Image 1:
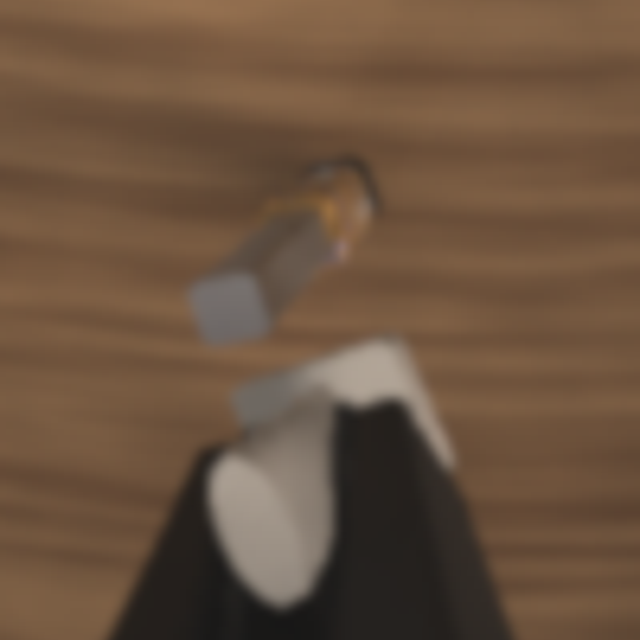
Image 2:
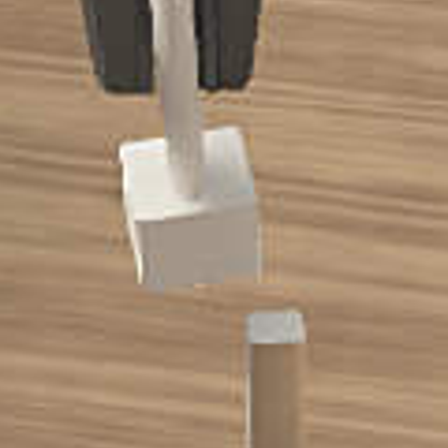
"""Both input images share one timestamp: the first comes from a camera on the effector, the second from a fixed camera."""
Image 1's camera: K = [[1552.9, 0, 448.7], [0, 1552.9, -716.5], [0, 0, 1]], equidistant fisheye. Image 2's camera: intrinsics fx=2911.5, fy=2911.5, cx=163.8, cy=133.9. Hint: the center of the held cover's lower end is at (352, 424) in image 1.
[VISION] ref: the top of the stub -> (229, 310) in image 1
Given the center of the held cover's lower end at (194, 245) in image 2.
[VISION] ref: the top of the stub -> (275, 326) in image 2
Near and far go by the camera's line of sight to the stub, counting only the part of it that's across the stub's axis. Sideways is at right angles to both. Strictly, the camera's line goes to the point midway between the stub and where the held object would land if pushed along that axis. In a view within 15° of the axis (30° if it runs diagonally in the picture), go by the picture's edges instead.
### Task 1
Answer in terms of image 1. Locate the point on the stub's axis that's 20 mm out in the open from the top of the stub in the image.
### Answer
(187, 352)
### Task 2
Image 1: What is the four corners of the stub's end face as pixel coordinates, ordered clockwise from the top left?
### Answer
(185, 285), (252, 271), (273, 334), (206, 348)
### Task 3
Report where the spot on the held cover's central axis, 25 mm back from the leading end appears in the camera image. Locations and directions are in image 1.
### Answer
(323, 457)
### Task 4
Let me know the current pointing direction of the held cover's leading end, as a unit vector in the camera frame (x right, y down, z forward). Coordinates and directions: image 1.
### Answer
[0.05, 0.56, 0.82]
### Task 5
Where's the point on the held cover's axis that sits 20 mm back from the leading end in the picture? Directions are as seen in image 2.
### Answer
(183, 136)
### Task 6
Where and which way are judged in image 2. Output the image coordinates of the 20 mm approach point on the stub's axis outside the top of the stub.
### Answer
(275, 202)
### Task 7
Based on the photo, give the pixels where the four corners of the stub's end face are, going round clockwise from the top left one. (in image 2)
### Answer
(244, 312), (300, 310), (306, 341), (249, 343)
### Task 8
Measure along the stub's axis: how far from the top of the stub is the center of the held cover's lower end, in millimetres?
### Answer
4 mm
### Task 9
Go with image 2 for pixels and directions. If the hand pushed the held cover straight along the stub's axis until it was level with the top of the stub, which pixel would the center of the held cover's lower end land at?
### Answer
(194, 270)
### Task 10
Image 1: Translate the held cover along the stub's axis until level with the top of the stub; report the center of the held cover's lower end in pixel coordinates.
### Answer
(357, 414)
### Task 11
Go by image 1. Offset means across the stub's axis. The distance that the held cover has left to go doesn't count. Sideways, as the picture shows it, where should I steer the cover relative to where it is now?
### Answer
Further left
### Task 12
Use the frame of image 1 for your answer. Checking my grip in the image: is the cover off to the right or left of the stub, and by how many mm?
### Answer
Right, 18 mm
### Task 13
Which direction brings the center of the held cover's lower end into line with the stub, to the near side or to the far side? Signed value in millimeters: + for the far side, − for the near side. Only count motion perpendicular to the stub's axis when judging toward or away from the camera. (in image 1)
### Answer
-3
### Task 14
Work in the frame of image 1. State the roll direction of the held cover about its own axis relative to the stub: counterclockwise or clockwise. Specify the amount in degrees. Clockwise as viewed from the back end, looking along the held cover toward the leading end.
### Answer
5° counterclockwise
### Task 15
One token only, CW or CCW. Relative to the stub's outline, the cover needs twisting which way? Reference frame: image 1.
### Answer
CW
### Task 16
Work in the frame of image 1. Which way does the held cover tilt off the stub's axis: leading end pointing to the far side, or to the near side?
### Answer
far side
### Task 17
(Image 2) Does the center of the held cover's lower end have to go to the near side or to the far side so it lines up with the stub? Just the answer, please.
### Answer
near side
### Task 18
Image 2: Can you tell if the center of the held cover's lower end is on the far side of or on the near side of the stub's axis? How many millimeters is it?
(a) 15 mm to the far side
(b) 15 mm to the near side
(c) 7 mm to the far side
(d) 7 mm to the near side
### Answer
a
